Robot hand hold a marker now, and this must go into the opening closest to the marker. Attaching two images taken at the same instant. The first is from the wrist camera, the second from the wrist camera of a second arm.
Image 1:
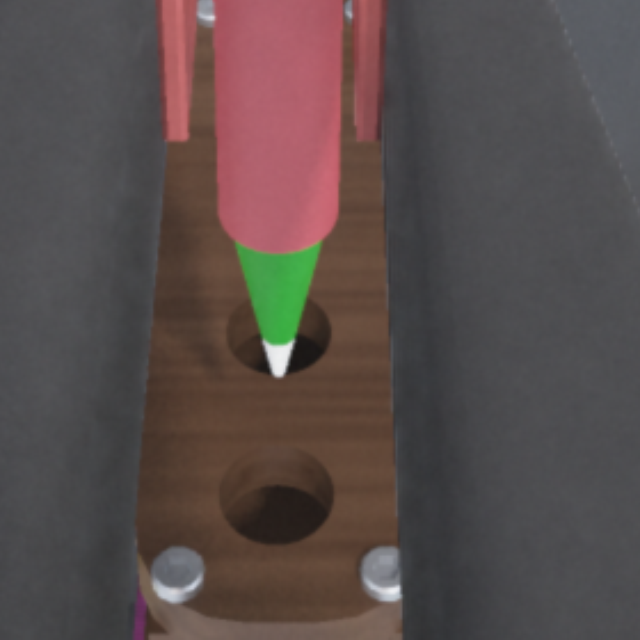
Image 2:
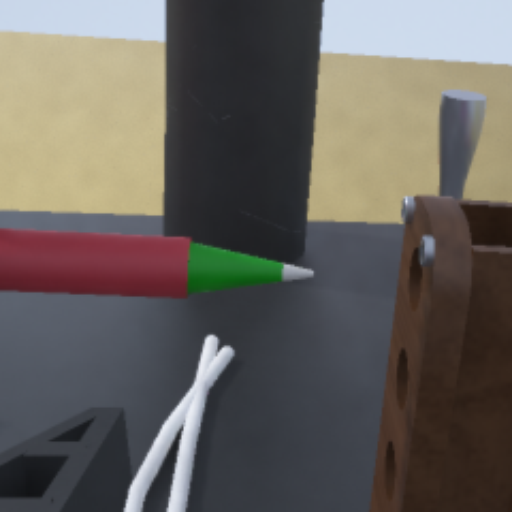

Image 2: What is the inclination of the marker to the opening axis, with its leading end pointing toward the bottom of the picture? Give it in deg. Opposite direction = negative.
0
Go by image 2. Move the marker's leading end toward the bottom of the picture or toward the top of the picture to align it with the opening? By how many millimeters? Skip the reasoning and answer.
0.1 mm down
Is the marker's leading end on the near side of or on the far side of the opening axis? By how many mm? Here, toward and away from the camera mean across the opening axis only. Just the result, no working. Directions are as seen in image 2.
0.2 mm to the far side
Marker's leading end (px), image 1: (278, 371)
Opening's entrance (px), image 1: (276, 493)
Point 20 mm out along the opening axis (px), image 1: (276, 381)
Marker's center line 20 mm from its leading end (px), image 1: (278, 246)
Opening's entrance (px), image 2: (415, 279)
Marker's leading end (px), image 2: (313, 273)
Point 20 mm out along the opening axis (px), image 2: (321, 274)
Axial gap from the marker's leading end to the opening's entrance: 21.7 mm
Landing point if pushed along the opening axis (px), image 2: (415, 278)
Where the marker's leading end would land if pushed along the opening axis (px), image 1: (278, 494)
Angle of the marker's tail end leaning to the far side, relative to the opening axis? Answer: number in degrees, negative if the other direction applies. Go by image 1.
0
